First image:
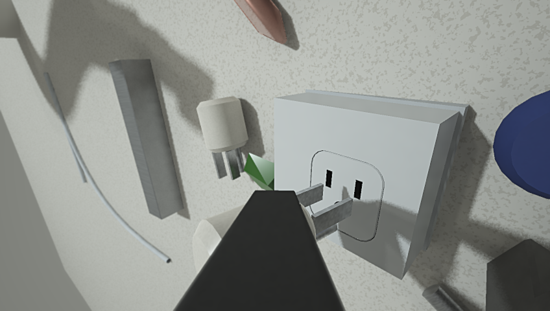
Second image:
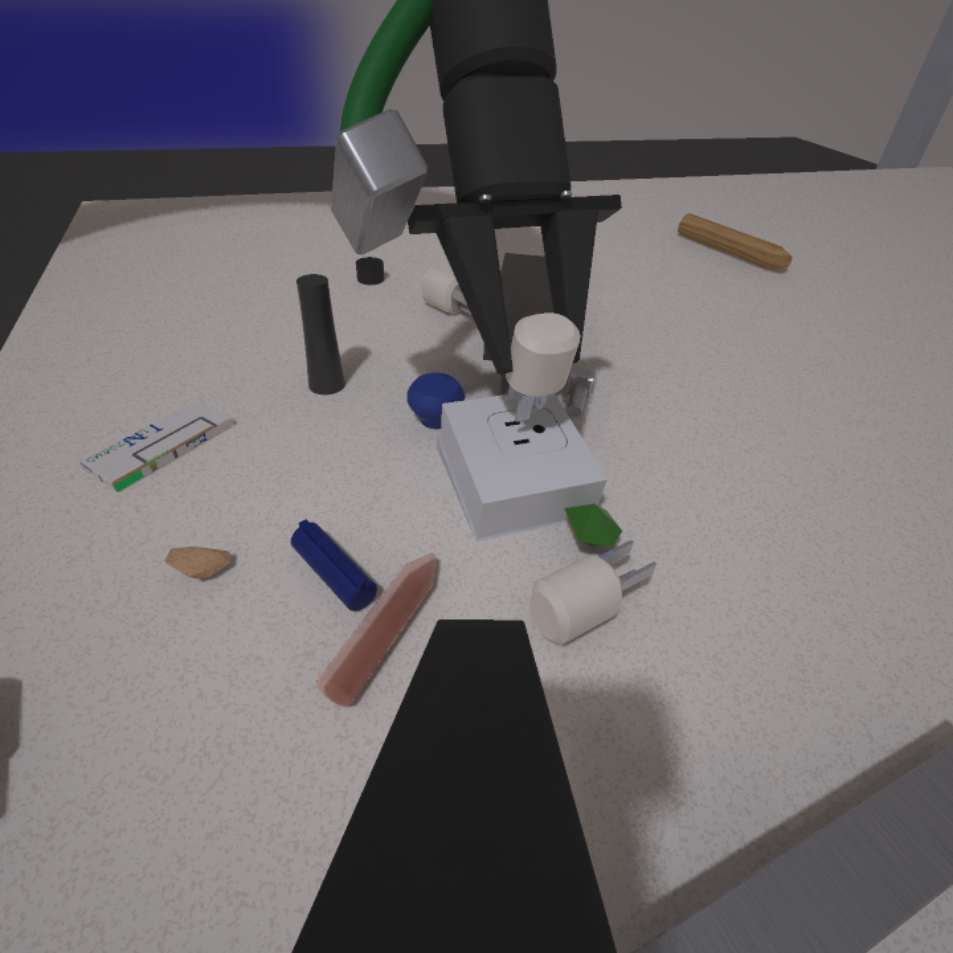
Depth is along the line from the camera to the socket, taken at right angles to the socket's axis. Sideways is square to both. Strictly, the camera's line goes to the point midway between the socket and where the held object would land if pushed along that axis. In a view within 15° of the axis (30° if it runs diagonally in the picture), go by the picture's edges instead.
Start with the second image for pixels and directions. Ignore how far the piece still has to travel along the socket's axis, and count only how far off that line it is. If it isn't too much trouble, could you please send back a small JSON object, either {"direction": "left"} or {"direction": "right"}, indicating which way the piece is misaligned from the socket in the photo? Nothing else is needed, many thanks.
{"direction": "left"}
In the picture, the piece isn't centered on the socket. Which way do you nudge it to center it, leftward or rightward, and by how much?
Rightward, 2.0 mm
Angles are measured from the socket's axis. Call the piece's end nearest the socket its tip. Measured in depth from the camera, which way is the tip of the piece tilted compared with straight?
Away from the camera
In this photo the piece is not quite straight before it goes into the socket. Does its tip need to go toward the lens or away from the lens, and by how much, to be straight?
Toward the lens, 8°
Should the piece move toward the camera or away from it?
toward
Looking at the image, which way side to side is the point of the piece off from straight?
Left
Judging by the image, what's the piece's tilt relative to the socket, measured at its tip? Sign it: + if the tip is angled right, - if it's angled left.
-3°
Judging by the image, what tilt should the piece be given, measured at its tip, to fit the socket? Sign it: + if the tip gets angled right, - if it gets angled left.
3°
